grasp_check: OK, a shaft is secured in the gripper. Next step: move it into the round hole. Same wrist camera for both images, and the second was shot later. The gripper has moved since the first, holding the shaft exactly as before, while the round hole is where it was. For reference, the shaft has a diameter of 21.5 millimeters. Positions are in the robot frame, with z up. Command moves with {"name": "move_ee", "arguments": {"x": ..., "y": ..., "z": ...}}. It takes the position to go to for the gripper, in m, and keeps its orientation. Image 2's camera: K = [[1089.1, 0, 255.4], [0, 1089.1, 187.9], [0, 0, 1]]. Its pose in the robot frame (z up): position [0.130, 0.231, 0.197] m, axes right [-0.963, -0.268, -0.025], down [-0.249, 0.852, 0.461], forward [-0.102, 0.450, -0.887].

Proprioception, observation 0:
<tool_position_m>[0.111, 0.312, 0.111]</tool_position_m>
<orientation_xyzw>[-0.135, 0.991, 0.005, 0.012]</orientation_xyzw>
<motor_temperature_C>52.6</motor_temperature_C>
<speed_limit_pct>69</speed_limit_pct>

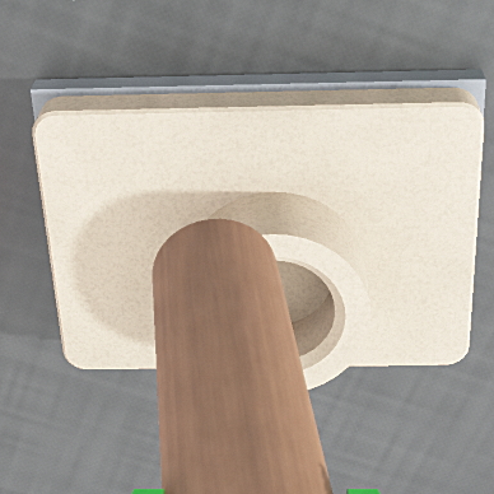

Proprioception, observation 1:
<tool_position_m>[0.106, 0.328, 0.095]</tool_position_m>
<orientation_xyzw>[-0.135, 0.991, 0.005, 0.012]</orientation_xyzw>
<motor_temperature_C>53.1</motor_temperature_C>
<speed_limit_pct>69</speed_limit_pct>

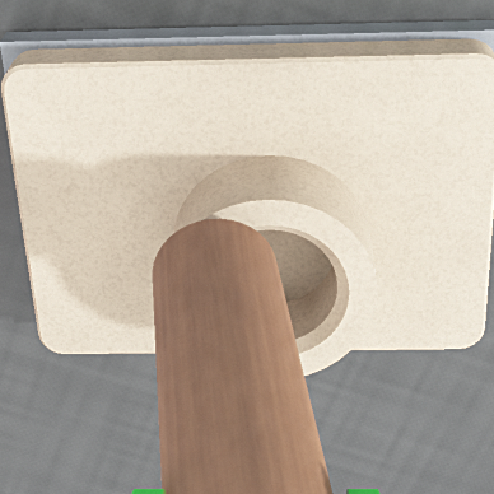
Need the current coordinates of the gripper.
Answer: [0.106, 0.328, 0.095]

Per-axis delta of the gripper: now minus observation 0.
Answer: [-0.005, 0.016, -0.016]

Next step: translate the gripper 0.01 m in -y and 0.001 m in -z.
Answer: {"name": "move_ee", "arguments": {"x": 0.106, "y": 0.318, "z": 0.094}}
